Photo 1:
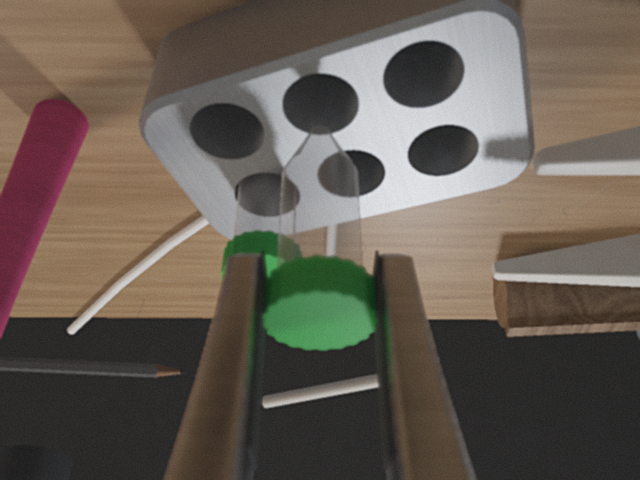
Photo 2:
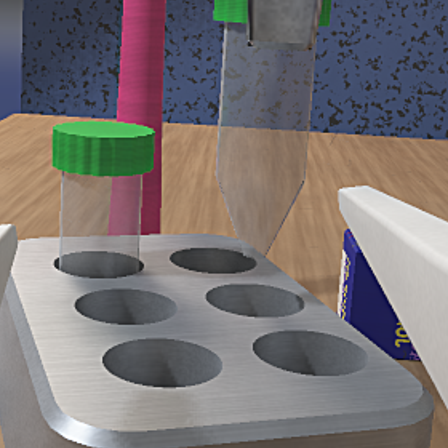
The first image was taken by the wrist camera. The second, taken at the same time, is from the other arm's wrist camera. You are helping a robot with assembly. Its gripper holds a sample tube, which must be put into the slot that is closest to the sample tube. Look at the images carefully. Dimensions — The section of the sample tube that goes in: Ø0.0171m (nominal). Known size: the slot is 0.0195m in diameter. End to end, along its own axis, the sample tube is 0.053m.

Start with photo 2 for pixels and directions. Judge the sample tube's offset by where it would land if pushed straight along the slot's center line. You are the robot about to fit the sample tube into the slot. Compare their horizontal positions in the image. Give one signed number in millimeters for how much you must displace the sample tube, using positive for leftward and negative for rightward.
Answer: -0.7 mm

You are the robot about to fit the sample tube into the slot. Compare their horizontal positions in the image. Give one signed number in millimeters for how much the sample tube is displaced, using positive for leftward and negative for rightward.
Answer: +0.7 mm
